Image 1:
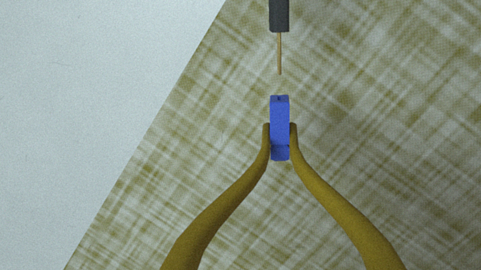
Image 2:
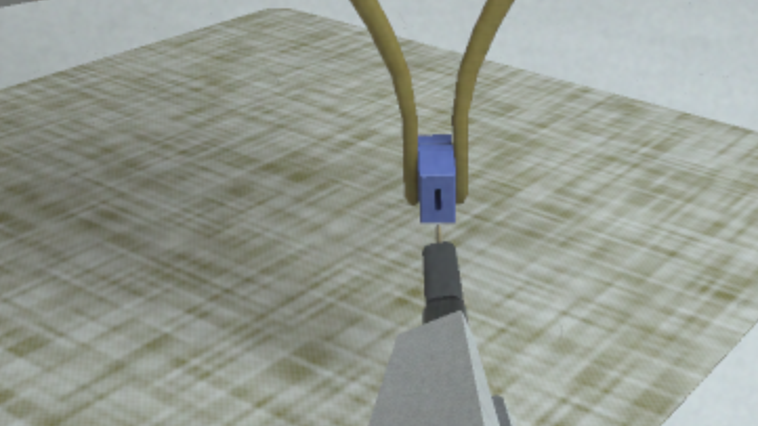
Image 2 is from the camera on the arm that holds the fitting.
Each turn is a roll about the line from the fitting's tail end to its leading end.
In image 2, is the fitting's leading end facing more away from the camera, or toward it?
Away
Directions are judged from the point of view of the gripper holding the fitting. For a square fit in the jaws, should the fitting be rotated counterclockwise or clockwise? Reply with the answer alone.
Counterclockwise
